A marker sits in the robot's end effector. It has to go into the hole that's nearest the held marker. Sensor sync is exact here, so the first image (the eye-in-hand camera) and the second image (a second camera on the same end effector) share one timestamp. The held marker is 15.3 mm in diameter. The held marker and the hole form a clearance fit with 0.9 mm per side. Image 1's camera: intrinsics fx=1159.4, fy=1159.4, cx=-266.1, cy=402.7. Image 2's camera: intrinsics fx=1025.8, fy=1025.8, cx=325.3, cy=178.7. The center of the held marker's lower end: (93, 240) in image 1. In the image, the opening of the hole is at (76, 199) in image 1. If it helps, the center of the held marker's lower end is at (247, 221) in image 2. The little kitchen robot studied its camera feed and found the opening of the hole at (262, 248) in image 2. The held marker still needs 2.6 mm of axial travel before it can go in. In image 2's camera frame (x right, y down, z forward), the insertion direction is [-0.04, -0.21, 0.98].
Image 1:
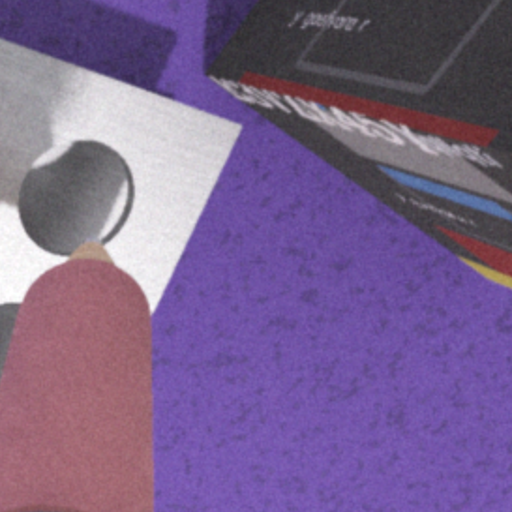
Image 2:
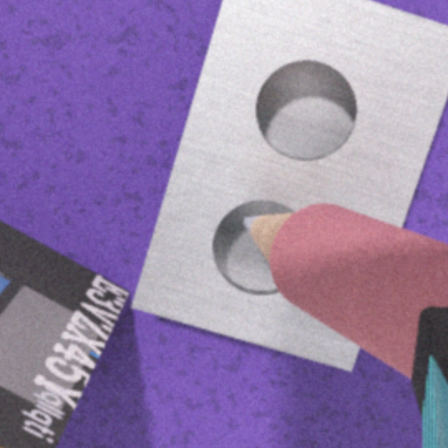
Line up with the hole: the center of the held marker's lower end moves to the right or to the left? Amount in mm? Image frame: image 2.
3 mm right

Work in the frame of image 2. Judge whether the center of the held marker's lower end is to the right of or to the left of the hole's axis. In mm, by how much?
3 mm left

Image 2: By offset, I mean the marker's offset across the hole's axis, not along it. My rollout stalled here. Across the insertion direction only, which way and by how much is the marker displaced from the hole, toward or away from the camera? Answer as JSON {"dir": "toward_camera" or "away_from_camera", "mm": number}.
{"dir": "toward_camera", "mm": 5}
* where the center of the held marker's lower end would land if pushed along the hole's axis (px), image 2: (248, 218)
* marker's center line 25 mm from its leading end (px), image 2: (303, 248)

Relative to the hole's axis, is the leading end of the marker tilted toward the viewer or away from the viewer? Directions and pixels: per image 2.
away
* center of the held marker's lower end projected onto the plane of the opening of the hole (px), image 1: (87, 236)
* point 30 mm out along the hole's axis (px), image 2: (257, 306)
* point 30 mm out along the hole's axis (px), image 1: (160, 252)

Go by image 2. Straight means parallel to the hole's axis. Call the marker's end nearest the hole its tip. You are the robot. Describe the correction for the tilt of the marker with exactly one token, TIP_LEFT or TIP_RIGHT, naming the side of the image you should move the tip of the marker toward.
TIP_RIGHT

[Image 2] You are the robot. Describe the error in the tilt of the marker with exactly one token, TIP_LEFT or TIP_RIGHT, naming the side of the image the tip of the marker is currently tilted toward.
TIP_LEFT
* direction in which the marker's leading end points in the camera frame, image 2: [-0.40, -0.12, 0.91]

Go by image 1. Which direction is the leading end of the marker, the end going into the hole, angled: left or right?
right
